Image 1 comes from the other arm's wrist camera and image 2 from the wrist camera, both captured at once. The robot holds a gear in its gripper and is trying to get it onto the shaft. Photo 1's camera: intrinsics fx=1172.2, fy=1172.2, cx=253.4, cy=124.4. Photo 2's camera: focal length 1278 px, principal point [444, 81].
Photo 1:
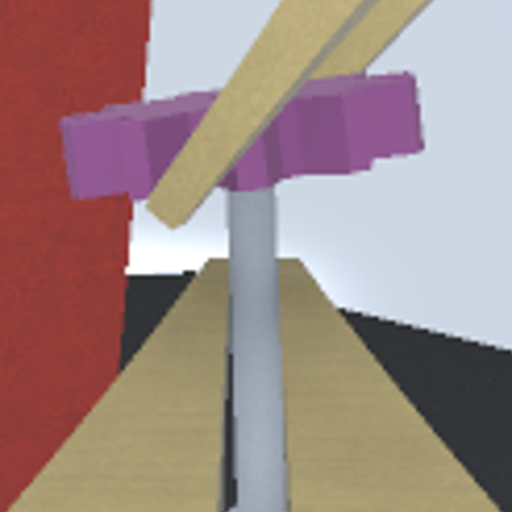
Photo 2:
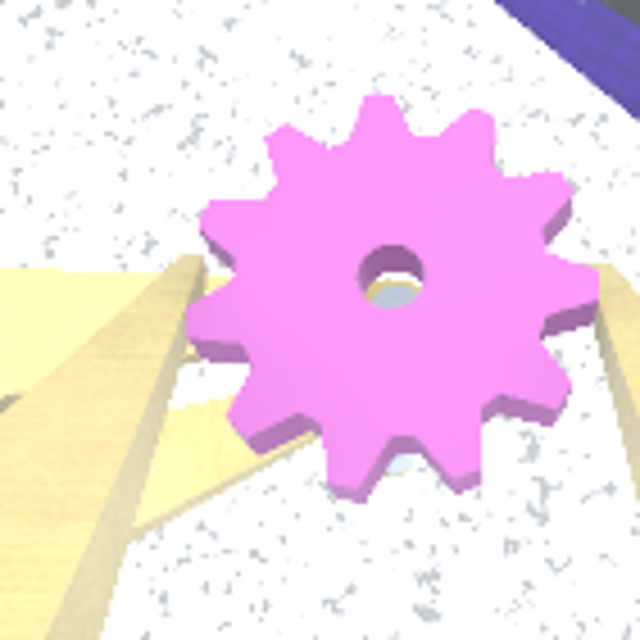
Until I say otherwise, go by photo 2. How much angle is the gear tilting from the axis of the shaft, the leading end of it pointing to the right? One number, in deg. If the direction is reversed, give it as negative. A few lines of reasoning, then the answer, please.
Leading end at [395, 302]
10 mm back along its center line: [391, 277]
If it were straight, that would be at [396, 283]
The difference has a component of 5.1 px to the left
At about 7.79 px/mm, that's 5.1 / 7.79 = 0.7 mm
Its tail end leans asin(0.7 / 10) = 4° that way, so its leading end points to the right
Answer: 4

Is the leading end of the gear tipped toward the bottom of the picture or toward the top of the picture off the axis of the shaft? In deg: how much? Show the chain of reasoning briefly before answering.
Leading end at [395, 302]
10 mm back along its center line: [391, 277]
If it were straight, that would be at [396, 283]
The difference has a component of 6.5 px toward the top of the picture
At about 7.62 px/mm, that's 6.5 / 7.62 = 0.9 mm
Its tail end leans asin(0.9 / 10) = 5° that way, so its leading end points toward the bottom of the picture
Answer: 5° down

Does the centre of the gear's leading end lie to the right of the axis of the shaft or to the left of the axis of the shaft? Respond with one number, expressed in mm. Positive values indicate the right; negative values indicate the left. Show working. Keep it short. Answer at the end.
Leading end at [395, 302], shaft at [397, 311]
Gap along the axis ≈ 3.0 mm
Pushed straight on, it lands at [395, 307]
Its miss has a component of 1.7 px to the left
Scale that way ≈ 7.27 px/mm
Offset = 1.7 / 7.27 = 0.2 mm
Answer: -0.2
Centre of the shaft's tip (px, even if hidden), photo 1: [250, 185]
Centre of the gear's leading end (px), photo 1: [246, 165]
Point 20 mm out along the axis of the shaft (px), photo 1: [246, 50]
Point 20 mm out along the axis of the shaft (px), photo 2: [398, 273]
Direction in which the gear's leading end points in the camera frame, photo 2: [0.02, 0.47, 0.88]
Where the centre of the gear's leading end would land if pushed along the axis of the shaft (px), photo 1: [247, 185]

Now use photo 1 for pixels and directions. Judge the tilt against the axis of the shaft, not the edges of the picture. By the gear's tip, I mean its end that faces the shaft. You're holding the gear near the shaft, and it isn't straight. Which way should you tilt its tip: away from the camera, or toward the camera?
toward

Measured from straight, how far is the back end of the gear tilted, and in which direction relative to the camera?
3°, toward the camera
